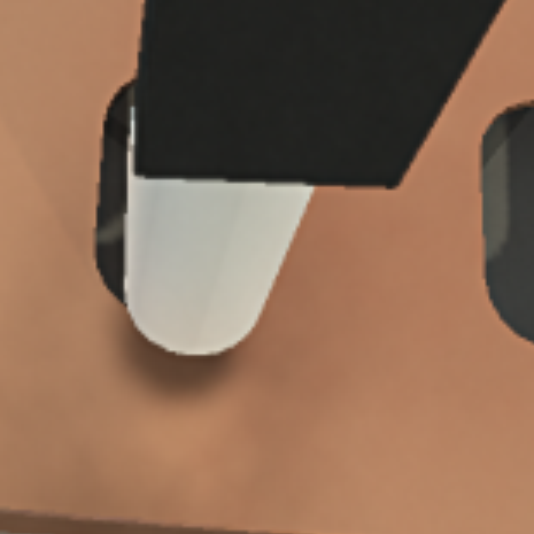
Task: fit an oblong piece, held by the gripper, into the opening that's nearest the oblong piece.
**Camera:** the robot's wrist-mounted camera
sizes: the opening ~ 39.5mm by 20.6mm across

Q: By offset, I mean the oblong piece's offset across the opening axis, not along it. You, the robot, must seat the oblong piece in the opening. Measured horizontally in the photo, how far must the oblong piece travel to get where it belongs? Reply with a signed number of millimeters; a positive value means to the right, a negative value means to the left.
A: -3.7 mm
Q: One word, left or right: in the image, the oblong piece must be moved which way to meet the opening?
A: left
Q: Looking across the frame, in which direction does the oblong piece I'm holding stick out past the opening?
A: To the right.
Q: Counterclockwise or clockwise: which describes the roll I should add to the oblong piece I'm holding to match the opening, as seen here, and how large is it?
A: Clockwise, 2.2°.
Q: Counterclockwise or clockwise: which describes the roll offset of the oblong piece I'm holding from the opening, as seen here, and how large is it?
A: Counterclockwise, 2.2°.
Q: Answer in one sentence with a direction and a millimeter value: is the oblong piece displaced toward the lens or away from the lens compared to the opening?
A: It is displaced 9.5 mm toward the lens.
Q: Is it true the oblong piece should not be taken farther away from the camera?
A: No
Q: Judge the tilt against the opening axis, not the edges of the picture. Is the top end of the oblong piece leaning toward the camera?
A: Yes
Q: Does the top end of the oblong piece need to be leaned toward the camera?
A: No
